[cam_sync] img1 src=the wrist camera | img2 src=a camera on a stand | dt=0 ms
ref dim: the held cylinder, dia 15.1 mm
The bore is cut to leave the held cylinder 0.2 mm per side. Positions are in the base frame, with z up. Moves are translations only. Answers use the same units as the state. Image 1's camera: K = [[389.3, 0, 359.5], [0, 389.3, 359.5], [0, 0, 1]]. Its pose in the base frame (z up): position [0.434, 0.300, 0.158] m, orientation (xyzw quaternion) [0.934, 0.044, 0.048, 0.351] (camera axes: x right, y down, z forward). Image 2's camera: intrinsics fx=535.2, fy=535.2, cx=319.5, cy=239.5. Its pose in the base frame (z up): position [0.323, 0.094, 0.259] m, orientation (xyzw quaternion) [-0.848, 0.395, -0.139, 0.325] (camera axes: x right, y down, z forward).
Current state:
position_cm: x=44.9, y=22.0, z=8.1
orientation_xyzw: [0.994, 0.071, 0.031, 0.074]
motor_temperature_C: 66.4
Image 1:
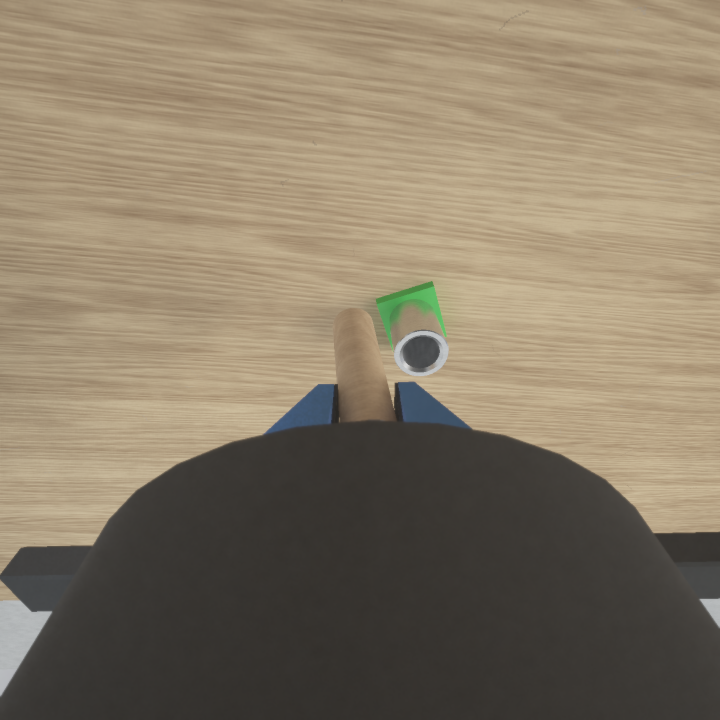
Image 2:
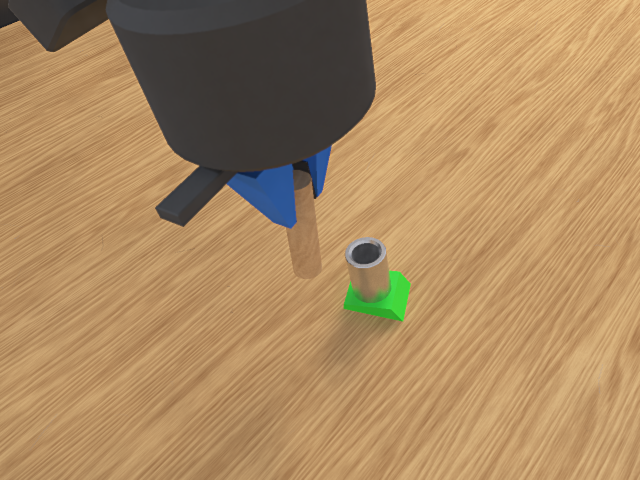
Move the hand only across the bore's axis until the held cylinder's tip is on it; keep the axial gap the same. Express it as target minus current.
x=3.0, y=-1.3, z=0.4

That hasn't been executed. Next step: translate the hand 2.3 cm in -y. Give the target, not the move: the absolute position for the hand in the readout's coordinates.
x=44.9, y=19.7, z=8.1
